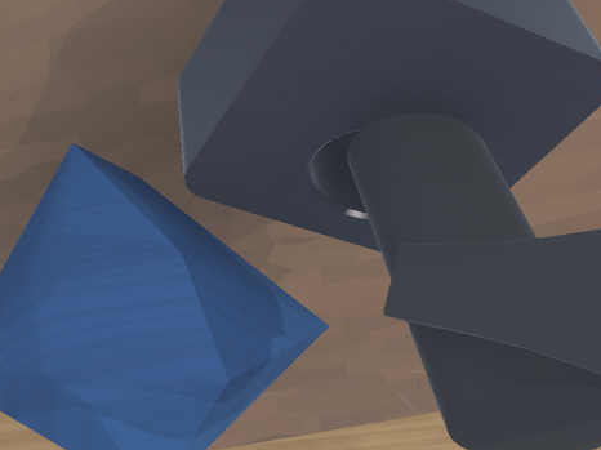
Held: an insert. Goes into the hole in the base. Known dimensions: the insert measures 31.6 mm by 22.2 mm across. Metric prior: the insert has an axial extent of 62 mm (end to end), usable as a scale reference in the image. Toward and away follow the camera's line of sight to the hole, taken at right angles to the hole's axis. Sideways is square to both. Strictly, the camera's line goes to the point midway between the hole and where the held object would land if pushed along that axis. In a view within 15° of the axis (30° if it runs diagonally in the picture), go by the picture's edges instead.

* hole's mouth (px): [384, 177]
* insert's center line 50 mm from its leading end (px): [509, 357]
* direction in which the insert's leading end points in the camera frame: [-0.04, -0.72, 0.69]
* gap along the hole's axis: 8 mm
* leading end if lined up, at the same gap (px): [392, 201]
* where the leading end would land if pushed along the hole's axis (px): [408, 133]

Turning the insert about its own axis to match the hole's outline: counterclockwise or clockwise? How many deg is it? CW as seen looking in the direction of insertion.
counterclockwise, 1°

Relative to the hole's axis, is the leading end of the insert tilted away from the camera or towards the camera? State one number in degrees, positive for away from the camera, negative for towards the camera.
0

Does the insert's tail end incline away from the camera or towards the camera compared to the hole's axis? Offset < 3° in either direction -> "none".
none

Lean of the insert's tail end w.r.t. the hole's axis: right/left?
right

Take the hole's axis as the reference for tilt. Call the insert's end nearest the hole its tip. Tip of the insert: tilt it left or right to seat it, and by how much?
Right by 3°

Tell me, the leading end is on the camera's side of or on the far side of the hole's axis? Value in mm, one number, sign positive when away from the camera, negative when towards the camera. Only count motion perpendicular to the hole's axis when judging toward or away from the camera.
-11

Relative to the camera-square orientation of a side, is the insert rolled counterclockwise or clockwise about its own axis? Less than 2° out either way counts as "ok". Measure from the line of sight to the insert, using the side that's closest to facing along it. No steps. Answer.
counterclockwise
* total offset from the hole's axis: 13 mm
